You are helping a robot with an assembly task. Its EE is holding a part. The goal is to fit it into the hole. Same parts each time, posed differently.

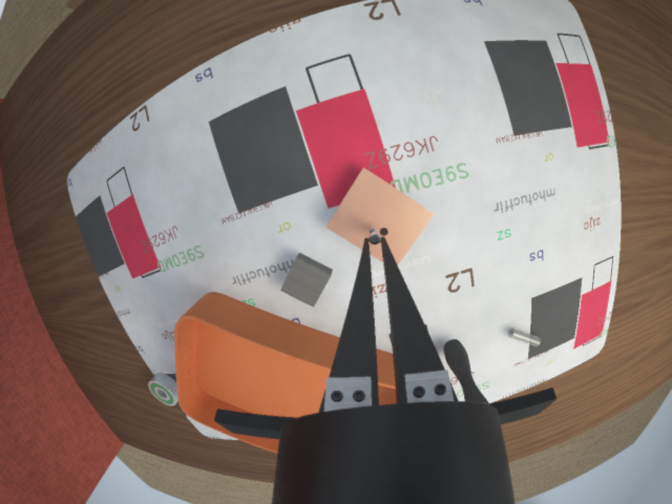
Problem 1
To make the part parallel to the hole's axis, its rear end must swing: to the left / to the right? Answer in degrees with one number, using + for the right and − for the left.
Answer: 0
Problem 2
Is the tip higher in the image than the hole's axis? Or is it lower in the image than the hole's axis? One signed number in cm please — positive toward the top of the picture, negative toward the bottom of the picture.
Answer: 0.09
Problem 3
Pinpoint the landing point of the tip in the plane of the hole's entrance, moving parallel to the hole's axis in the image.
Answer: (373, 230)

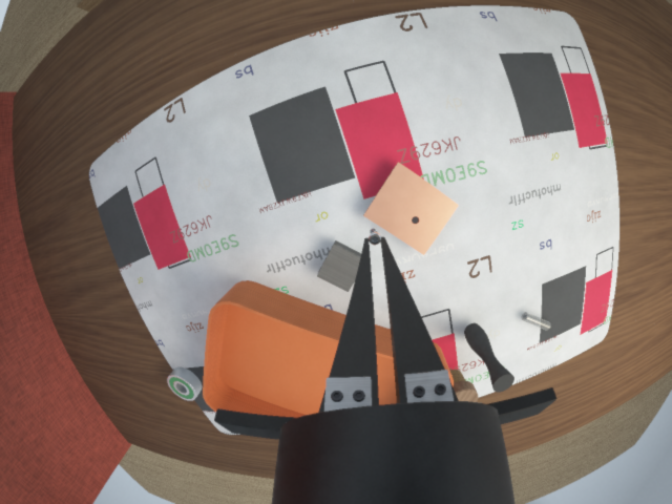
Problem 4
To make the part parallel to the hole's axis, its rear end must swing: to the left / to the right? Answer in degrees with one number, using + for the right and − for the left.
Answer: 0
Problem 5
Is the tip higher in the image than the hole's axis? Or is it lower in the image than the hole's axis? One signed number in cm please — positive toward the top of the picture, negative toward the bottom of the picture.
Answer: -0.44
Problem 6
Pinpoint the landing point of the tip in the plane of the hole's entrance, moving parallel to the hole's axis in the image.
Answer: (372, 224)

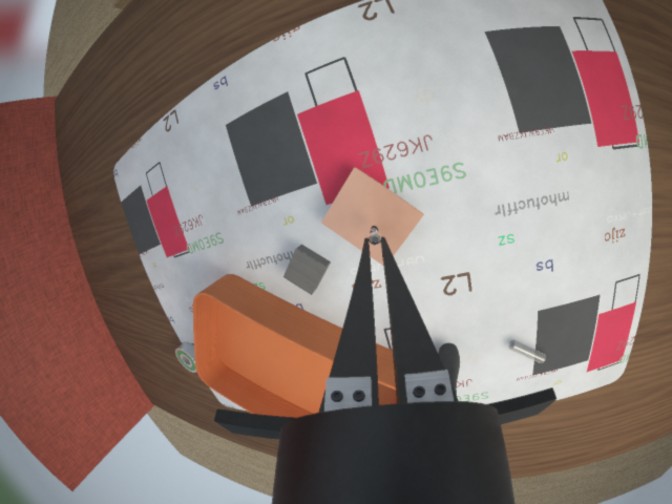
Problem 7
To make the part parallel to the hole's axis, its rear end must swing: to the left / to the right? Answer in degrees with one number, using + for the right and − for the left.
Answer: -13
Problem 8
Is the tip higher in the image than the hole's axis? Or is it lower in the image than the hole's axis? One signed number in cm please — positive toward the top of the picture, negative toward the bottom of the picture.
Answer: 0.14
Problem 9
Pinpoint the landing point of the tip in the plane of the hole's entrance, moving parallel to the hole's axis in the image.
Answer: (375, 227)

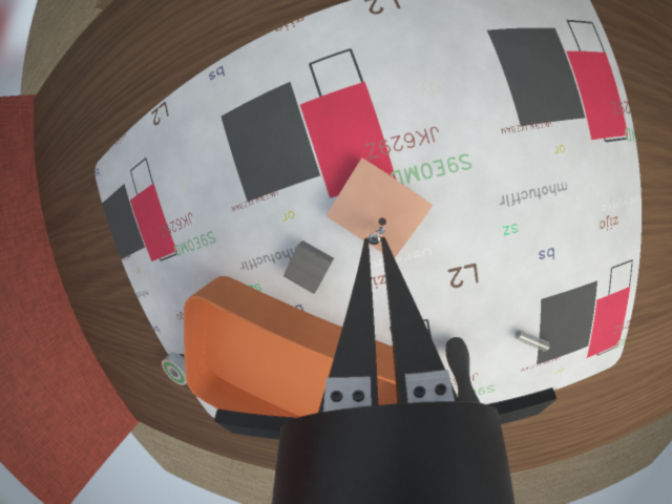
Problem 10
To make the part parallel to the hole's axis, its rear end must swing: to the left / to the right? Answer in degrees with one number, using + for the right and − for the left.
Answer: 11
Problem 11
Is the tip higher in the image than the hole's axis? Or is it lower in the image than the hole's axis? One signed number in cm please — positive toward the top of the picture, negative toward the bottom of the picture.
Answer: -0.43
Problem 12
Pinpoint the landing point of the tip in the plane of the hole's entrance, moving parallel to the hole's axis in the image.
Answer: (382, 227)

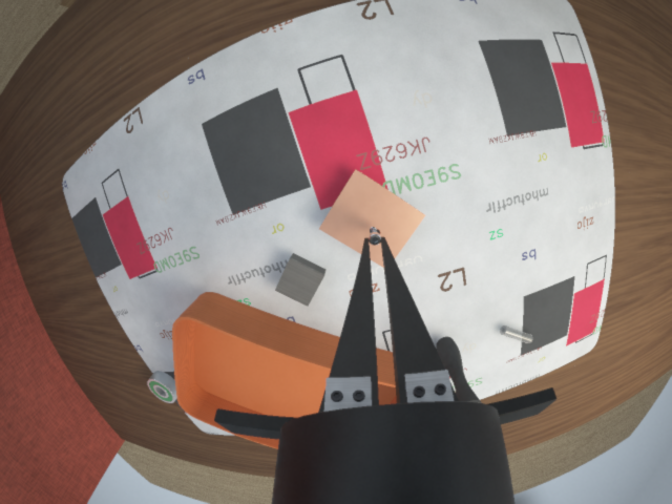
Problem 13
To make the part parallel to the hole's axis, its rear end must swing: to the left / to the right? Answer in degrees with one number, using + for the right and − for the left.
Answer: 0
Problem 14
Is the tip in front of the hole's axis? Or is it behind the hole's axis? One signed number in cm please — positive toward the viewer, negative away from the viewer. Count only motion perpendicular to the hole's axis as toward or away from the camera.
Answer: 0.39
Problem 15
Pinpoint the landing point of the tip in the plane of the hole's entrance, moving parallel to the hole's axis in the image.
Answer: (372, 228)

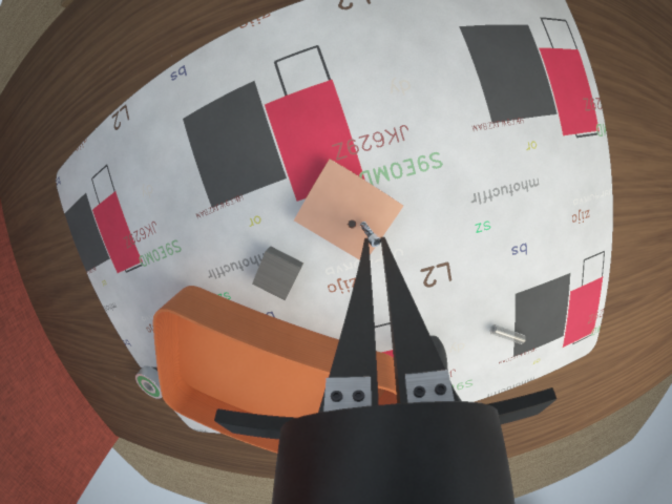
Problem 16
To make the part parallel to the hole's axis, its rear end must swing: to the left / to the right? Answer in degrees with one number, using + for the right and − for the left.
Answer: -24
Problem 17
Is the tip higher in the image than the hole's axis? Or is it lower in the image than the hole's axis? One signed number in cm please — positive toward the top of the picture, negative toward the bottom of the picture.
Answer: 0.08
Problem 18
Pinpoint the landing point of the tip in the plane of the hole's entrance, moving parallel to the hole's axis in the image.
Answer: (362, 223)

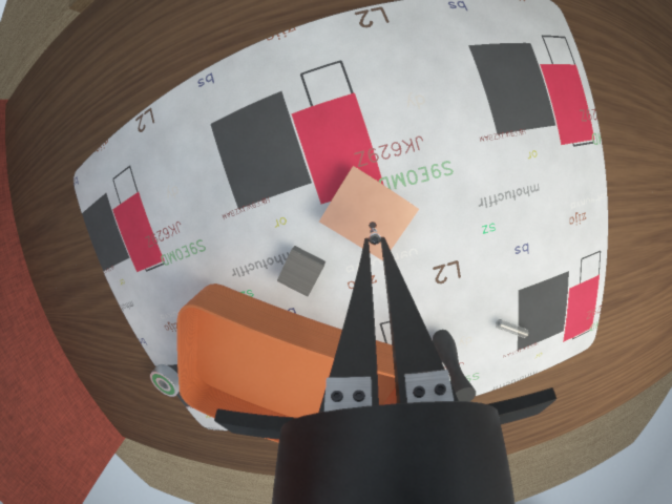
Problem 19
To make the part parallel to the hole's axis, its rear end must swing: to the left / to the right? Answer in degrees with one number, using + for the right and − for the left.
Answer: 0
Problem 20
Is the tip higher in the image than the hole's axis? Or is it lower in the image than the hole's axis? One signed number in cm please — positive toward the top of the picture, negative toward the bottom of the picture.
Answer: 0.00
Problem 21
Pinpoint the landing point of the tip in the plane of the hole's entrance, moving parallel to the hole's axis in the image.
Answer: (372, 225)
